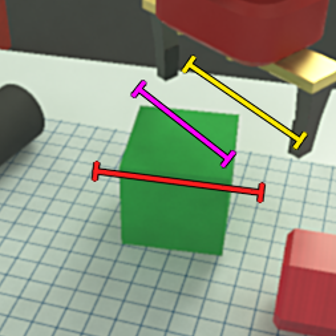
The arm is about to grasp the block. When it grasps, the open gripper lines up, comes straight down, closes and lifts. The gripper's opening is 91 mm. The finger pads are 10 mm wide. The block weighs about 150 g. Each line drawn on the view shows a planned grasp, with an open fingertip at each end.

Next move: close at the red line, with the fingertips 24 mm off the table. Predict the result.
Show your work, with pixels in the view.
Open fingertips: (95, 171) and (261, 192)
Way in: clear.
The fingers overlap it by 28 mm from their tips.
Width at the pads: 54 mm
Once gripped, the pads press on it head-on.
Weight: about 150 g
Center of mass: (180, 179), 1 mm horizontally from the middle of where it's gripped
The pads can hold that.
Answer: It's held firmly, and lifts cleanly.
